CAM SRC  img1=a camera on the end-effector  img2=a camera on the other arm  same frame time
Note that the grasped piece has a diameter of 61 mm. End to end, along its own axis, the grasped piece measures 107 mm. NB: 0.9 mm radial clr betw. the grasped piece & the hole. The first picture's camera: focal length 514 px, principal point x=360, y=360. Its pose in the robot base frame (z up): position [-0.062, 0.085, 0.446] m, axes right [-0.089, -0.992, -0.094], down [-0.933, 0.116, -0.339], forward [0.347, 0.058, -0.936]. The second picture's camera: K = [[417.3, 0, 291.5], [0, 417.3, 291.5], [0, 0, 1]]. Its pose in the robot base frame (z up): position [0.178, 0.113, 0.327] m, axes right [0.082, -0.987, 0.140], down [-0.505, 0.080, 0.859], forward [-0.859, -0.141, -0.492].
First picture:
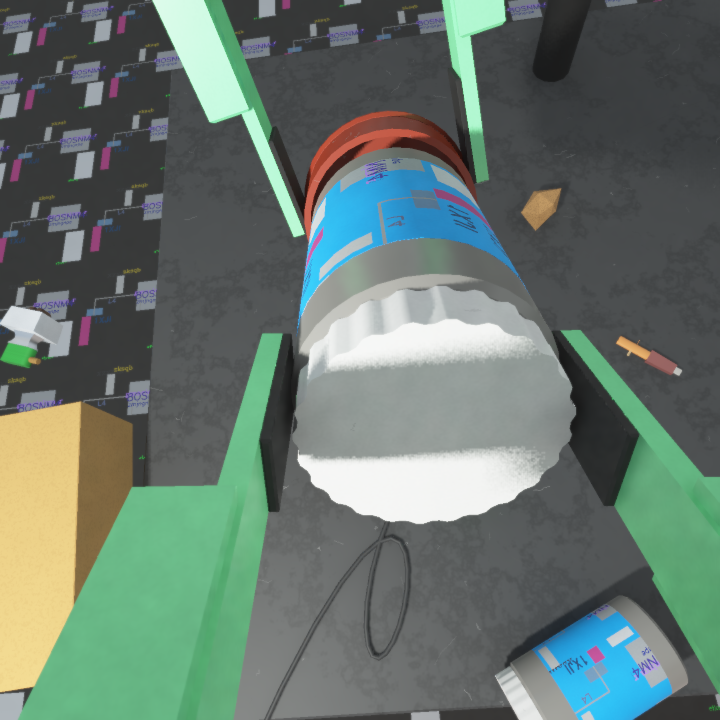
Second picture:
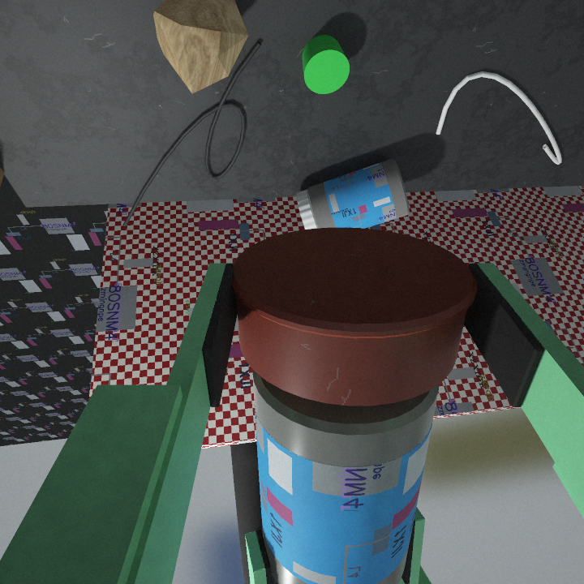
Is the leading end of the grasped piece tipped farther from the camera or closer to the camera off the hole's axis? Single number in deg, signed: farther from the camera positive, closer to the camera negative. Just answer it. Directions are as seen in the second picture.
0
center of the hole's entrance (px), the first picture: x=391, y=221
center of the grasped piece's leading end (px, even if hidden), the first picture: x=393, y=231
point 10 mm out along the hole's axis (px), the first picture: x=393, y=231
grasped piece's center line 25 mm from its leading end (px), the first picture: x=398, y=260
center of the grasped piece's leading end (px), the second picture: x=344, y=361
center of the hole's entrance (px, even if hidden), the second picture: x=345, y=332
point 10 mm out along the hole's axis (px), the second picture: x=343, y=358
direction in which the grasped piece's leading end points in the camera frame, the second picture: [-0.01, -0.89, -0.45]
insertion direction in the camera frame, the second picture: [-0.01, -0.89, -0.45]
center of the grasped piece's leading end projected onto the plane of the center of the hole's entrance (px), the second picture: x=345, y=333
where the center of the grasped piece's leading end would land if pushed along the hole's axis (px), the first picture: x=391, y=220
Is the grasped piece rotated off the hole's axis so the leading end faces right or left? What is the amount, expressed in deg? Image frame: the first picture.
0 degrees
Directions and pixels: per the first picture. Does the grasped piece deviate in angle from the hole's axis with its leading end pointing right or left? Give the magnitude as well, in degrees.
0 degrees
